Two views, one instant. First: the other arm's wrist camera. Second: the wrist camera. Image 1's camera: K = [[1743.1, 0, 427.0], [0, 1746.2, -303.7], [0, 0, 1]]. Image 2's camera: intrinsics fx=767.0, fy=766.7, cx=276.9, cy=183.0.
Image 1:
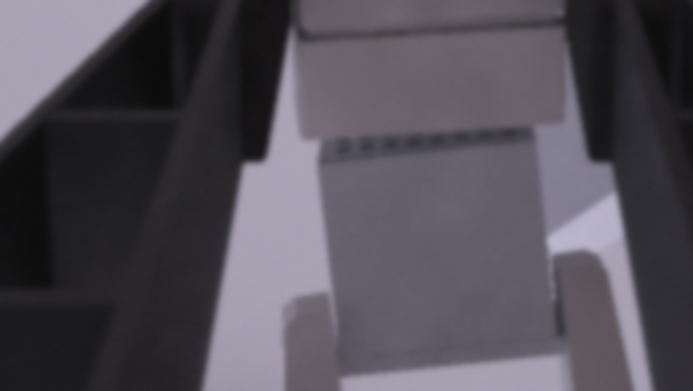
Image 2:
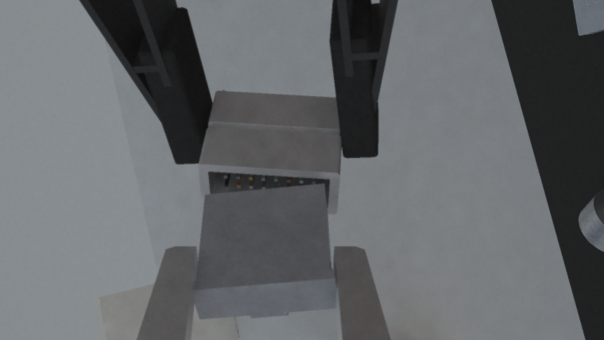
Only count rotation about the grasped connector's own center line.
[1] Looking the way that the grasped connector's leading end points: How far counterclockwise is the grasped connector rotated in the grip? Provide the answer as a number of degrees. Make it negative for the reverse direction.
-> 7
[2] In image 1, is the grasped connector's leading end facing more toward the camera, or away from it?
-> toward
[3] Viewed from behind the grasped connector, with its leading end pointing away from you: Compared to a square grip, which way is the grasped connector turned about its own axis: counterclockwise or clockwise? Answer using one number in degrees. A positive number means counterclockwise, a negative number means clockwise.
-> 7
